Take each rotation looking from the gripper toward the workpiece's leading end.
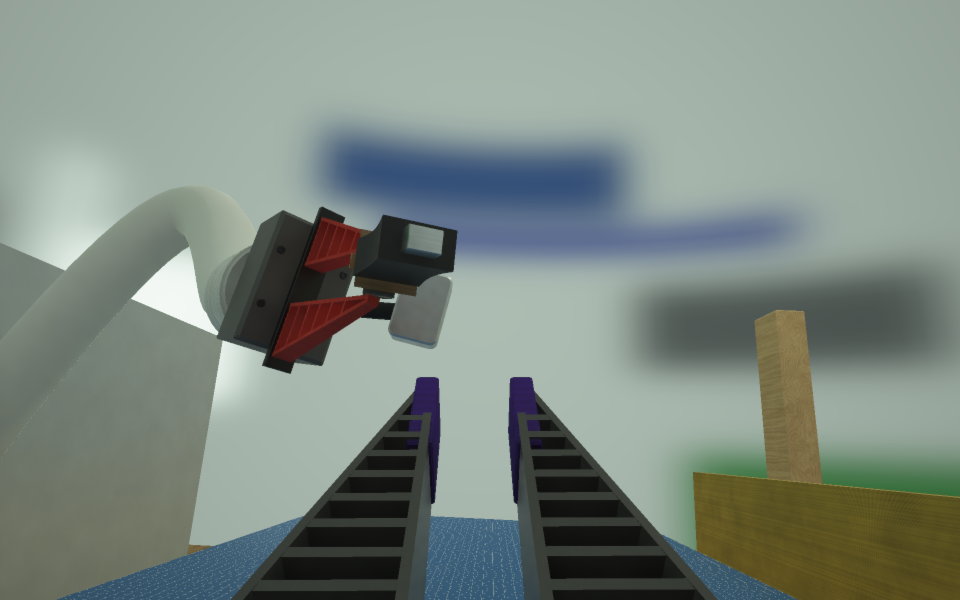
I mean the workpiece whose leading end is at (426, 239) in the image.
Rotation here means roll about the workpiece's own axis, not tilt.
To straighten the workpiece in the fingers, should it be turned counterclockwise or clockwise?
Counterclockwise
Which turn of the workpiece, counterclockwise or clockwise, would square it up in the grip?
Counterclockwise
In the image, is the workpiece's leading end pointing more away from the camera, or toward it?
Toward
